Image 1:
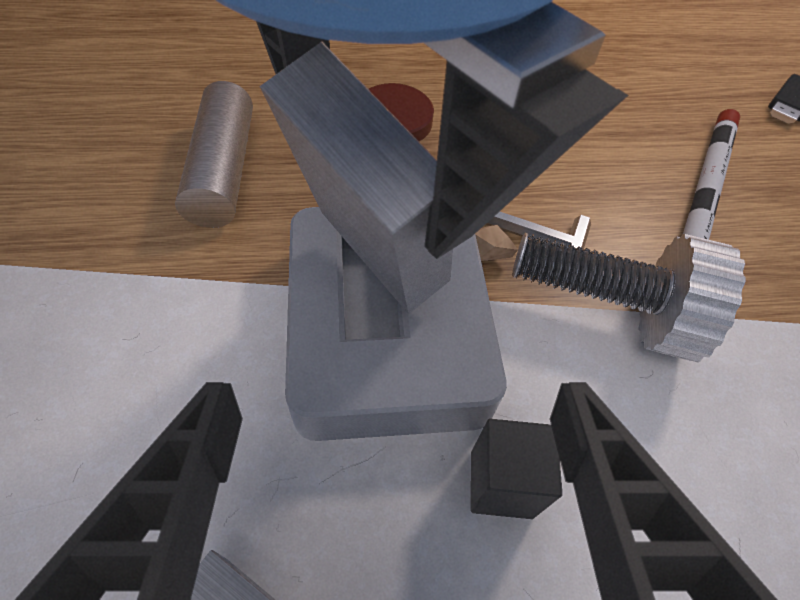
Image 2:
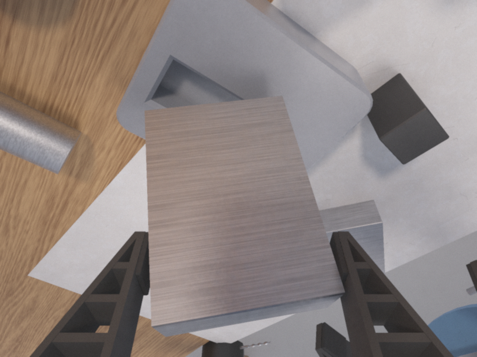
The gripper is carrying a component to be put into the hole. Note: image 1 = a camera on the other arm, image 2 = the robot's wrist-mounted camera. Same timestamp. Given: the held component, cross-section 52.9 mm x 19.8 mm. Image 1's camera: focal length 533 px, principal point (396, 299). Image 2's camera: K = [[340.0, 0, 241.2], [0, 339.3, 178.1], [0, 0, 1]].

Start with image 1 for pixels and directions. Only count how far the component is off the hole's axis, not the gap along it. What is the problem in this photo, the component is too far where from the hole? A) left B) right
B
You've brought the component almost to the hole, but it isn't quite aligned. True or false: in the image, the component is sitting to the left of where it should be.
False
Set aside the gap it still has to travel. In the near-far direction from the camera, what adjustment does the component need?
Move it nearer the camera.
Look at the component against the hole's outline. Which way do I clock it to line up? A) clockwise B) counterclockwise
A
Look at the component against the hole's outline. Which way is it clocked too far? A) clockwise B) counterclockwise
B
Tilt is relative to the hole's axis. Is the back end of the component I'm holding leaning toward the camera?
Yes.
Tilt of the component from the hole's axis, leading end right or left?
Right
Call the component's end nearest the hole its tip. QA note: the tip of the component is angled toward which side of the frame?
Right
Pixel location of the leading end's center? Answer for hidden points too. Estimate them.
(384, 246)
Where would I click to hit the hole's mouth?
(370, 274)
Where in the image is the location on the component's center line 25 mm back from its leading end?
(377, 219)
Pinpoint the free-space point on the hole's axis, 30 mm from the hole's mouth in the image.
(370, 224)
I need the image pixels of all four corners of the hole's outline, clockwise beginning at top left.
(340, 222), (392, 221), (404, 333), (344, 337)
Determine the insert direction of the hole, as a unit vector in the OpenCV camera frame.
[-0.04, 0.55, 0.84]
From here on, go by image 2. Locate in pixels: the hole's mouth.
(217, 114)
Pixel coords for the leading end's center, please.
(215, 119)
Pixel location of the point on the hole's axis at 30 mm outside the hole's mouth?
(212, 156)
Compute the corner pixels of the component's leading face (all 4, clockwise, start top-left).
(146, 110), (280, 95), (275, 127), (155, 141)
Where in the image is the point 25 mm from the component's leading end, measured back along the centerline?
(224, 170)
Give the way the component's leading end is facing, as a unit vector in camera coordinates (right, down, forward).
[-0.17, -0.84, 0.51]
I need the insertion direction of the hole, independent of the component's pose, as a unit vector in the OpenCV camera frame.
[0.00, -0.68, 0.74]
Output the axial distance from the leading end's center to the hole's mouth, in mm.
13.8
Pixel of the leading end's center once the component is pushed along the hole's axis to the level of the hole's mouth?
(217, 102)
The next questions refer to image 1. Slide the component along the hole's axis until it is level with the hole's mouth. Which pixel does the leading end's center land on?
(383, 267)
